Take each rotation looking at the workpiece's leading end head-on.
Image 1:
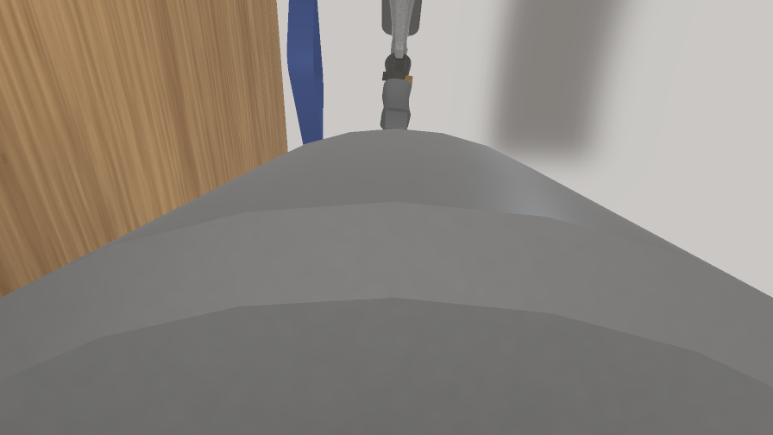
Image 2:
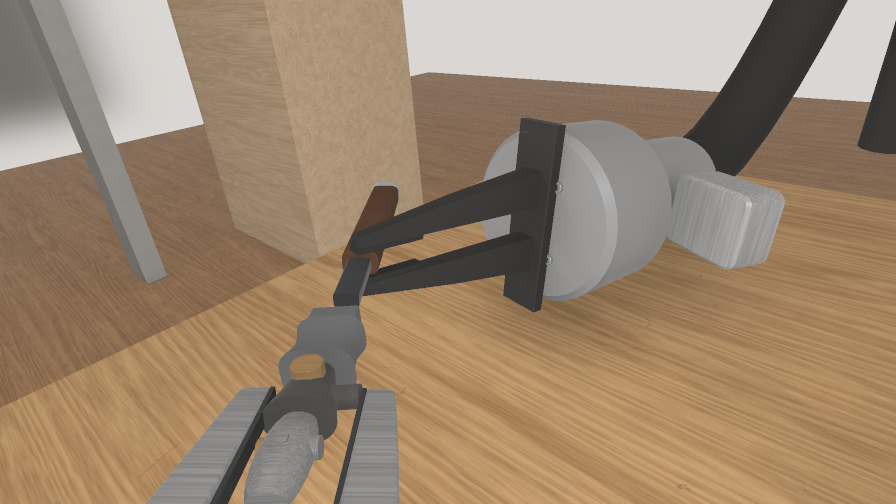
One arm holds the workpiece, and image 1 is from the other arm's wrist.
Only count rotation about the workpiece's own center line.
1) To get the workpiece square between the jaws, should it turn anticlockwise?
Yes
